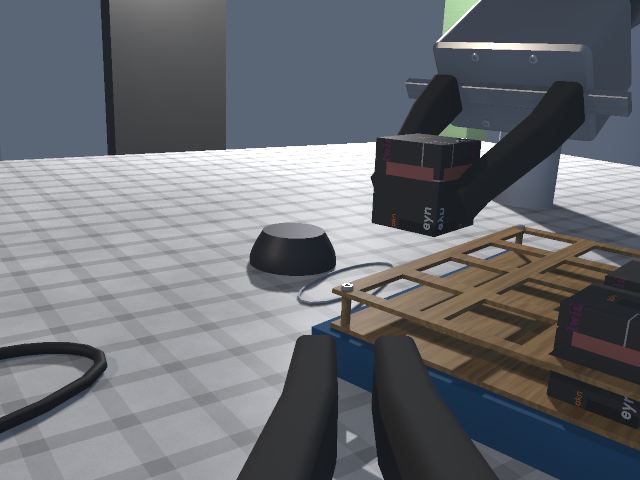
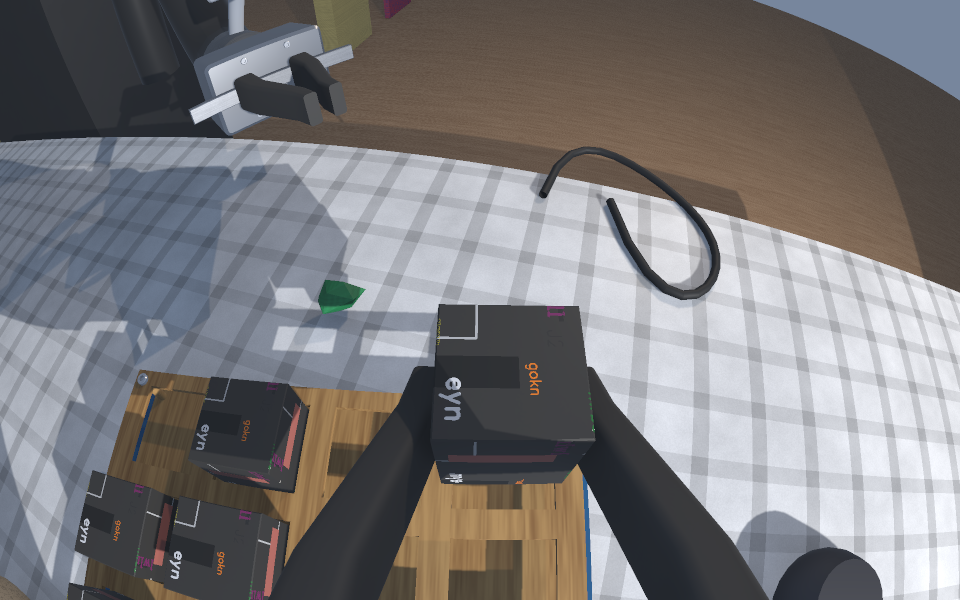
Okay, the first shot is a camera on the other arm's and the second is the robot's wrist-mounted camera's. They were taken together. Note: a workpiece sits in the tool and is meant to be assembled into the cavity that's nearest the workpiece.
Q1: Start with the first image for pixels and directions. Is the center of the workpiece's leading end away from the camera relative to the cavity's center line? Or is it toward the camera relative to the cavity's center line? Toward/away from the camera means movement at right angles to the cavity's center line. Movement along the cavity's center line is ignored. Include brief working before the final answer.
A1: The first image: bottom at (422, 224), cavity at (411, 291)
The second image: bottom at (501, 429), cavity at (504, 460)
Let g be the gap along the axis, d the offset away from the first image's camera, and s the offset to the right in the first image
s ≈ 2.6 mm
In the first image it looks 33.9 mm out along the axis: 0.94 g + 0.34 d = 33.9
In the second image it looks 9.7 mm out along the axis: 0.28 g - 0.69 d - 0.66 s = 9.7
Solving: g = 36.7 mm, d = -1.7 mm
=> Toward
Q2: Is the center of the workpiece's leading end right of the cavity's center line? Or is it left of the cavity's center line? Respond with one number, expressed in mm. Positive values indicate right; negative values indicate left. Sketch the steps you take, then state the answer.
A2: Bottom at (422, 224), cavity at (411, 291)
Gap along the axis ≈ 36.6 mm
Pushed straight in, it lands at (416, 292)
Its miss has a component of 5.0 px right
Scale that way ≈ 1.96 px/mm
Offset = 5.0 / 1.96 = 2.6 mm
=> +2.6
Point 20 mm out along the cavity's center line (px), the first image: (414, 254)
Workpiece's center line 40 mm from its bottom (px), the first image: (428, 143)
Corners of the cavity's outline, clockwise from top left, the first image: (358, 290), (402, 274), (464, 292), (422, 311)
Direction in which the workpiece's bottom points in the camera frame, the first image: [-0.04, 0.96, 0.26]
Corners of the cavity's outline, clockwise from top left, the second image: (456, 413), (552, 415), (555, 509), (451, 508)
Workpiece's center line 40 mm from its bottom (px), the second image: (511, 372)
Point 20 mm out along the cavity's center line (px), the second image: (507, 445)
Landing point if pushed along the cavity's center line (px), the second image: (496, 460)
